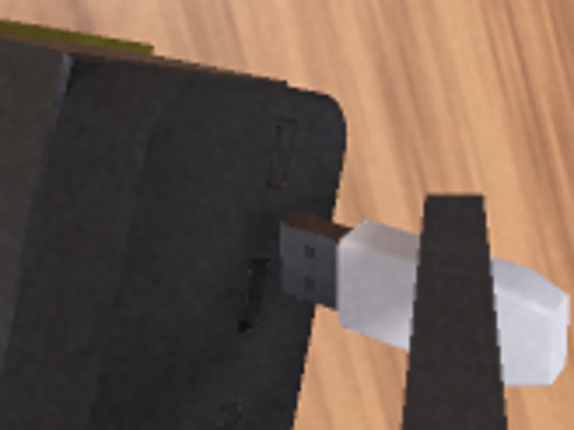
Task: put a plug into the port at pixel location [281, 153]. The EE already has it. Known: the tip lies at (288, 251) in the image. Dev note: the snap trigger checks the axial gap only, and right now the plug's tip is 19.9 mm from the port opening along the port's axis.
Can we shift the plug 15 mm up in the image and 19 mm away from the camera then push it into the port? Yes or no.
No. Twist the plug 22° clockwise, as seen from its back end. Then make that move, and push it straight in.
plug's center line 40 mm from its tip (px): (521, 327)
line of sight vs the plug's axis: 57°
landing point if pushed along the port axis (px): (191, 222)
